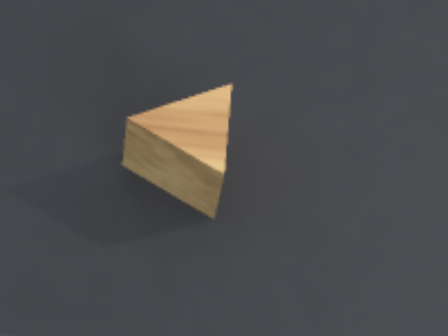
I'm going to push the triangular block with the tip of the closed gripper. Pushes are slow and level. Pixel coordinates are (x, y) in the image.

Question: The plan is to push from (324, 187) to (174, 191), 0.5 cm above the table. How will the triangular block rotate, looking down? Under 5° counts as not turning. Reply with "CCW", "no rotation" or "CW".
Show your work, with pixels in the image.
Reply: In the image, it goes mostly left.
The center of mass is at (190, 149). Projected to the push's height, it's at (187, 165).
The push's line passes below the center of mass.
Pushing left, below the center of mass, turns it clockwise.
Answer: CW
